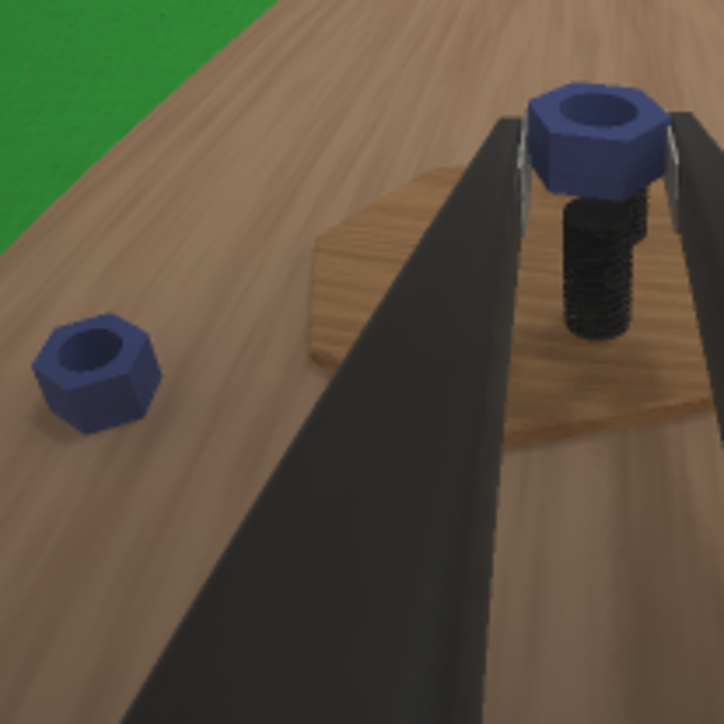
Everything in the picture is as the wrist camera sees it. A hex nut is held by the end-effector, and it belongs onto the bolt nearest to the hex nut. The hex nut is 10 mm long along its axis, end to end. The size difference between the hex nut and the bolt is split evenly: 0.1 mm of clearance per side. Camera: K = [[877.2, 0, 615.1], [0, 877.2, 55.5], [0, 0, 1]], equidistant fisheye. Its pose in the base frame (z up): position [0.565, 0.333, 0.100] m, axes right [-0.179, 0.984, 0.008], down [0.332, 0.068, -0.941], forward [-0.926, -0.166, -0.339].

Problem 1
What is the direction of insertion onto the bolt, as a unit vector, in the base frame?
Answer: [0.00, 0.00, -1.00]

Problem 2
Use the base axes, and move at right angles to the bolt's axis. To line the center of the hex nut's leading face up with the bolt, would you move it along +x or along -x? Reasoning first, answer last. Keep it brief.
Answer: Move right ≈ 0.4 mm, along [-0.20, 0.98, 0.00]
Move farther from the camera ≈ 2.3 mm, along [-0.98, -0.20, 0.00]
x: 0.4 × -0.2 + 2.3 × -0.98 = -2.3 mm
So: -x

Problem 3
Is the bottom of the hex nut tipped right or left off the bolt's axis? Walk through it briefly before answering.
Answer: Bottom at [594, 168]
10 mm back along its center line: [598, 110]
If it were straight, that would be at [594, 109]
The difference has a component of 4.0 px right
At about 6.56 px/mm, that's 4.0 / 6.56 = 0.6 mm
Its back end leans asin(0.6 / 10) = 3° that way, so its bottom points left
So: Left

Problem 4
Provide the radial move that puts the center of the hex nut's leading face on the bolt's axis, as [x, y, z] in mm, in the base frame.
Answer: [-2.3, 0.0, 0.0]

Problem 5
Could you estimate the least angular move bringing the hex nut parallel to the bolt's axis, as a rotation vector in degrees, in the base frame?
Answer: [4, -1, 0]

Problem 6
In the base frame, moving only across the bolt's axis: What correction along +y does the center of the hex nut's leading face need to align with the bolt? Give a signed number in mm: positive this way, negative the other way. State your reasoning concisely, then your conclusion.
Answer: Move right ≈ 0.4 mm, along [-0.20, 0.98, 0.00]
Move farther from the camera ≈ 2.3 mm, along [-0.98, -0.20, 0.00]
y: 0.4 × 0.98 + 2.3 × -0.2 = -0.1 mm
So: -0.1
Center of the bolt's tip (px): [597, 210]
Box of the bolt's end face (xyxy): [562, 193, 632, 228]
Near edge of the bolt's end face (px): [597, 228]
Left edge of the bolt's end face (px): [562, 210]
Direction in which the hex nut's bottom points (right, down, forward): [-0.07, 0.93, 0.36]
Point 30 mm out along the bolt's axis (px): [597, 36]
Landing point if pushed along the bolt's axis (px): [594, 217]
